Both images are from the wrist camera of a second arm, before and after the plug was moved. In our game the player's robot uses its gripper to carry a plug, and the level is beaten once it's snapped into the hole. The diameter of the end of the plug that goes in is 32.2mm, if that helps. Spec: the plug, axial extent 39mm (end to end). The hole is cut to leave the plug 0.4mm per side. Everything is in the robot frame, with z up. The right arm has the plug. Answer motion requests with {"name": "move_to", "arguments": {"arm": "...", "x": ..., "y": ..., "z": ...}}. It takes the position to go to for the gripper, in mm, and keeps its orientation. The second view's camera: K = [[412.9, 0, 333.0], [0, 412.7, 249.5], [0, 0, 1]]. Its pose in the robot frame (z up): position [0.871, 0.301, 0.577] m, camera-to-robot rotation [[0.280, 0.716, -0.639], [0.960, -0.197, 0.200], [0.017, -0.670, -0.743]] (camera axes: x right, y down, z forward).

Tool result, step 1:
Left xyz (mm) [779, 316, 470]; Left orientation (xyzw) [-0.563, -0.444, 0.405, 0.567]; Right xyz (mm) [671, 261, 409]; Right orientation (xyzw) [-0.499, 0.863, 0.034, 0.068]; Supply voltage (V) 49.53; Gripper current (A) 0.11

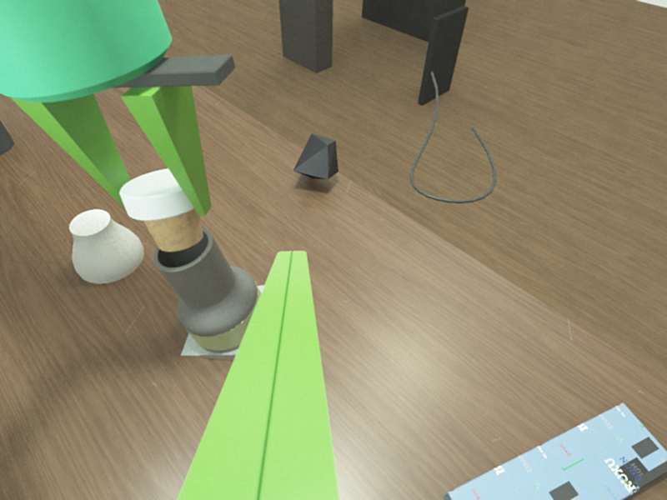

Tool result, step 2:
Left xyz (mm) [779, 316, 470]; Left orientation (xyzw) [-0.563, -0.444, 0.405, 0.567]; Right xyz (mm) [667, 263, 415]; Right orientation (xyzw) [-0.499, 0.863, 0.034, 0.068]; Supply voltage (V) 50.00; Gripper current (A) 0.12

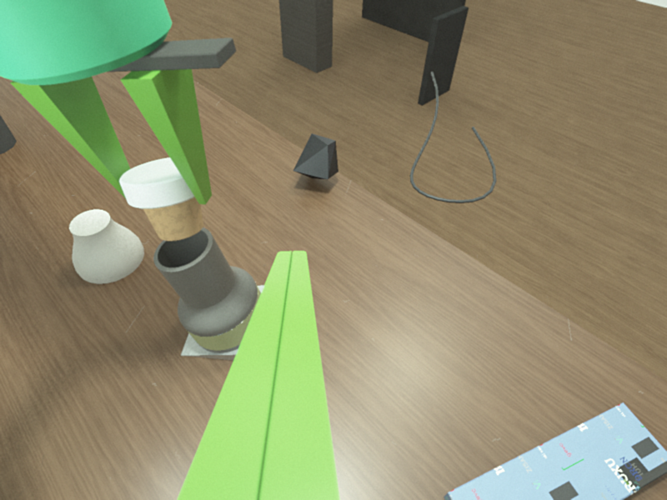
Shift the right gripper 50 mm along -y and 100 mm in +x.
{"name": "move_to", "arguments": {"arm": "right", "x": 767, "y": 213, "z": 415}}
